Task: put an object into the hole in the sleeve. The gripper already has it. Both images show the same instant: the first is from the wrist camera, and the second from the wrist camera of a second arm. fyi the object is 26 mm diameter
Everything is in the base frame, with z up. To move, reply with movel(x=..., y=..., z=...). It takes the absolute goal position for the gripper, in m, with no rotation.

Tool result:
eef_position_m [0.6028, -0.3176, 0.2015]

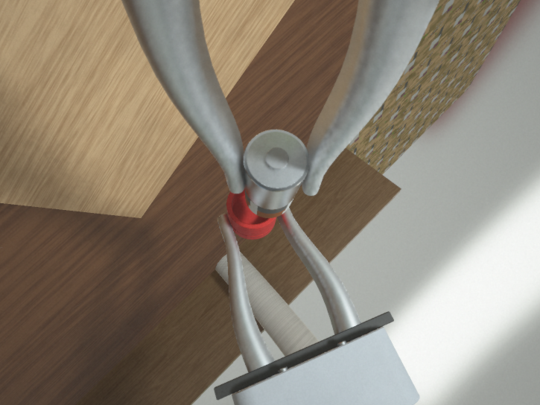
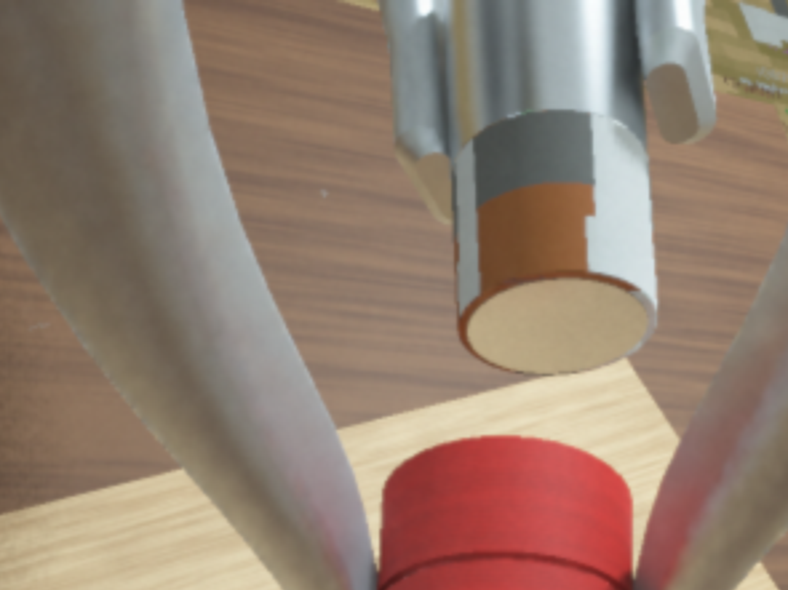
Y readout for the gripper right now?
-0.3176
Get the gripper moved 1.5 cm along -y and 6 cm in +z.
movel(x=0.6028, y=-0.3326, z=0.2615)
